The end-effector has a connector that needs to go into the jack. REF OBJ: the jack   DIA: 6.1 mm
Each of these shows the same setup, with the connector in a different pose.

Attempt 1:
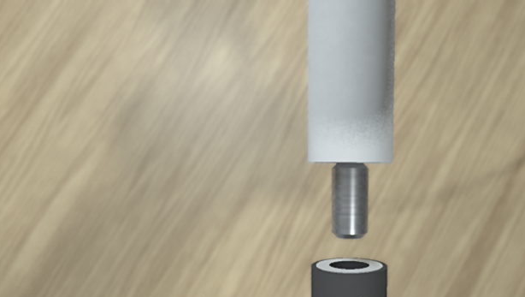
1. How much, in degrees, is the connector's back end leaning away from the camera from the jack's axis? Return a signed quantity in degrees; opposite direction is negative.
0
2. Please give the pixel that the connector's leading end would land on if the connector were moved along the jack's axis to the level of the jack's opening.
x=349, y=265

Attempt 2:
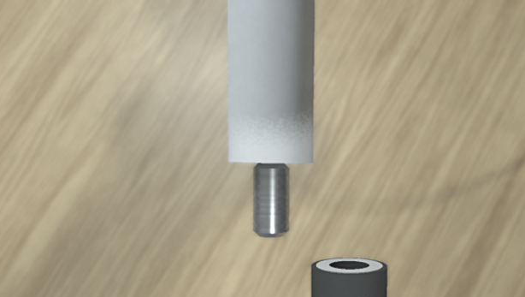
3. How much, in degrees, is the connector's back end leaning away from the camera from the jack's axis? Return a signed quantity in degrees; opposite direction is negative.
-1
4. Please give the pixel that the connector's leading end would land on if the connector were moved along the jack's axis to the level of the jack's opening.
x=271, y=262

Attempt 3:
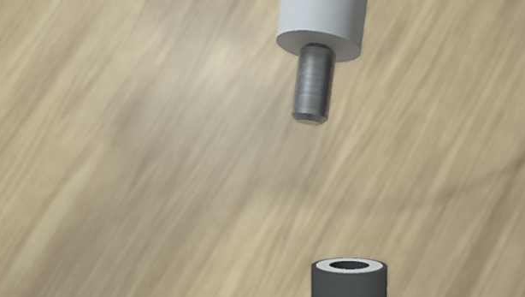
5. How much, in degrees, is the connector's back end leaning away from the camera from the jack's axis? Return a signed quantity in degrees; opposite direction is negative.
4
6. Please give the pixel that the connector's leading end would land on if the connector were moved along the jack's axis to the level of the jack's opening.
x=308, y=264

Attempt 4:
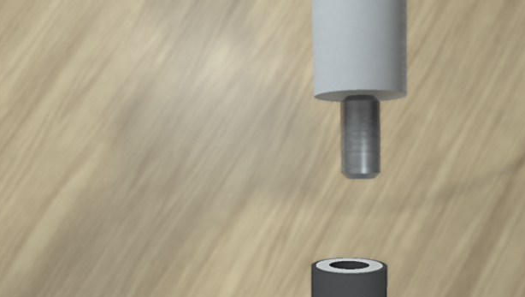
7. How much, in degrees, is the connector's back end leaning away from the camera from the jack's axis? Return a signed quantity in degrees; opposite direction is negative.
-2
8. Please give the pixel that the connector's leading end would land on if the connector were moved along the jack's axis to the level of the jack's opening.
x=359, y=271

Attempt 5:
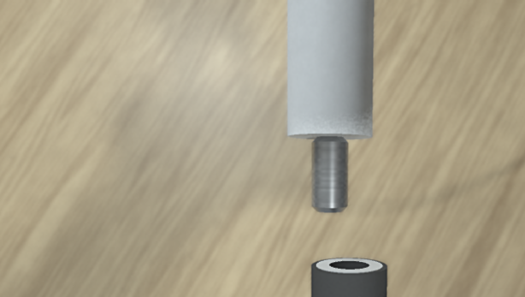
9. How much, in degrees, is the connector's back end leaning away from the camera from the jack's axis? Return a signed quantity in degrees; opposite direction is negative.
0
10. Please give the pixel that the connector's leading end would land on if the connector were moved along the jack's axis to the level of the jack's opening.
x=329, y=264

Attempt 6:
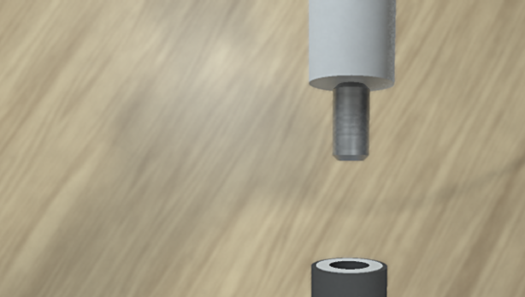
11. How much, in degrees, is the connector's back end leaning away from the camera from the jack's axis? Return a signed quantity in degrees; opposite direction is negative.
0
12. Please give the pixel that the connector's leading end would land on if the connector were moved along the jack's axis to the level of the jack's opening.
x=349, y=264

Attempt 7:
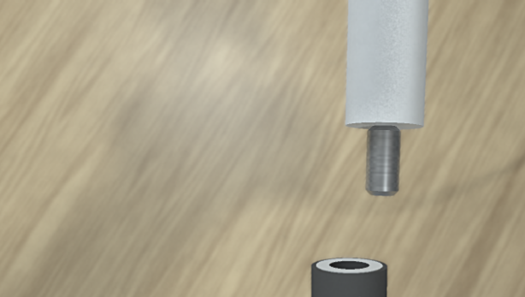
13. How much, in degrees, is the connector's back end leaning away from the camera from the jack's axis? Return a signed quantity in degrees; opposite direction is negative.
0
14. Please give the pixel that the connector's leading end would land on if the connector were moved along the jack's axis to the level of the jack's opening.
x=381, y=257

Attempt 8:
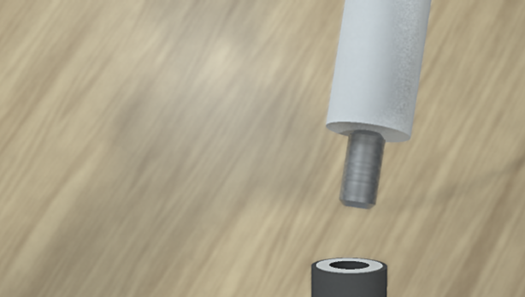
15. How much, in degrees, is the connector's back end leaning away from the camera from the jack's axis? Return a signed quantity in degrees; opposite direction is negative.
6
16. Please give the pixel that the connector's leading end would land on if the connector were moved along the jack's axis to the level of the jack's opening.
x=355, y=267
